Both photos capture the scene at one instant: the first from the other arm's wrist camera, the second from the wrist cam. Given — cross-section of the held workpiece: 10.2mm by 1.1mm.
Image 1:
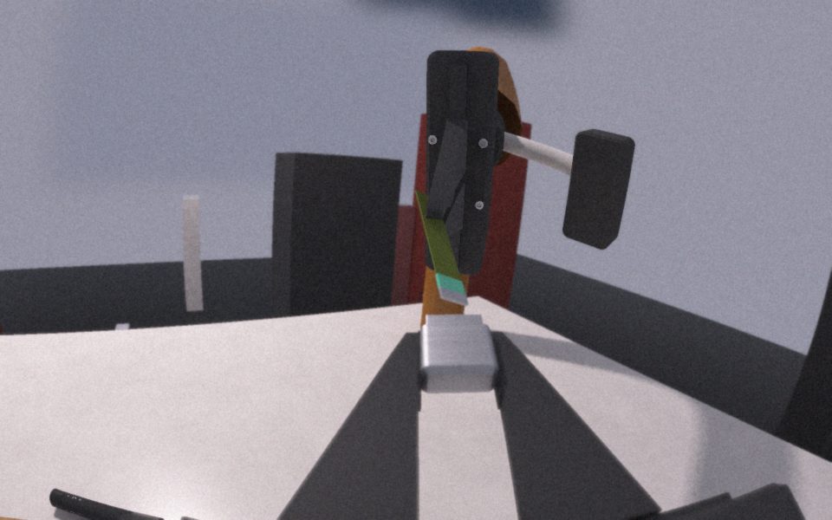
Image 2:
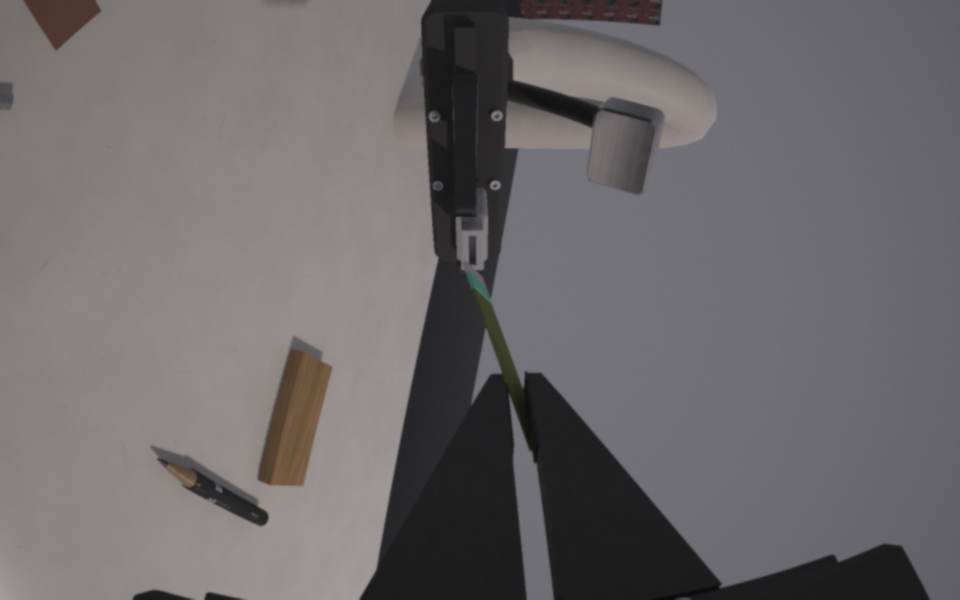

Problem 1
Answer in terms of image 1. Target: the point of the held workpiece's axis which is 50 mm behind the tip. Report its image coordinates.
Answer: [428, 206]

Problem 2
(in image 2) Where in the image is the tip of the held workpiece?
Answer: [472, 270]

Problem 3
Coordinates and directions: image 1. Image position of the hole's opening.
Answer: [452, 323]

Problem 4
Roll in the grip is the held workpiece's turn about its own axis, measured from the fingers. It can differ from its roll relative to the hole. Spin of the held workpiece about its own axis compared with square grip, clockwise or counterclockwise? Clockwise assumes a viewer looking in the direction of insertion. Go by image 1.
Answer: Counterclockwise

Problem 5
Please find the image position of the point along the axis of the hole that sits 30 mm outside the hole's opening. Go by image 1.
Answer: [446, 270]

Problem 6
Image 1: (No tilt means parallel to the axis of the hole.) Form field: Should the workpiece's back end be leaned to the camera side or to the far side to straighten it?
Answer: The back end should be leaned 15.6° to the far side.

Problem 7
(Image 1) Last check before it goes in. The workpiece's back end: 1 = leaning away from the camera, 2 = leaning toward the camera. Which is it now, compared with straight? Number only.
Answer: 2

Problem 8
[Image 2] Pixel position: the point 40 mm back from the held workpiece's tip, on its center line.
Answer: [515, 389]

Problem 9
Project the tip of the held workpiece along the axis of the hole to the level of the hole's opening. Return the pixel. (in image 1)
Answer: [458, 323]

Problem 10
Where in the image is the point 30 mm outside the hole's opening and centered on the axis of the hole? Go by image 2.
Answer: [473, 320]

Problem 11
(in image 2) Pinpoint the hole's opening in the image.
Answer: [472, 251]

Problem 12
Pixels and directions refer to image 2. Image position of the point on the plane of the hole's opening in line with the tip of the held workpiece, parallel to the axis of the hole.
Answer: [472, 247]

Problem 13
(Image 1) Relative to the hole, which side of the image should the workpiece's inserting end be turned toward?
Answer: Left

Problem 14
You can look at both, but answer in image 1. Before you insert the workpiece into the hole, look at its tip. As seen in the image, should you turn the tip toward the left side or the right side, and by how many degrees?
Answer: The left side, 5.8 degrees

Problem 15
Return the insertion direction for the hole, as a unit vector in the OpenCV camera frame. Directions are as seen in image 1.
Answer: [0.00, 0.50, -0.87]

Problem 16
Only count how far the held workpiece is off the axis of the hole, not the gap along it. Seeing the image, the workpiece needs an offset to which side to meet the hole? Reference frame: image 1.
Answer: The left

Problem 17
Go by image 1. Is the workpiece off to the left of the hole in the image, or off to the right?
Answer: It's off to the right.

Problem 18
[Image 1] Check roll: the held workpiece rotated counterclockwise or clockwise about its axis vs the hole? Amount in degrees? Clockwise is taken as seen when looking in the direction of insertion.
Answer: Counterclockwise, 30.9°

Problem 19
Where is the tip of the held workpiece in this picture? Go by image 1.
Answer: [455, 301]

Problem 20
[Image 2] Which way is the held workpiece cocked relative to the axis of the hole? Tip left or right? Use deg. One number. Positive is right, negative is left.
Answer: -14.3

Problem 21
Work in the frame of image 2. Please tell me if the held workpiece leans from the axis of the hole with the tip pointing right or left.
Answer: Left
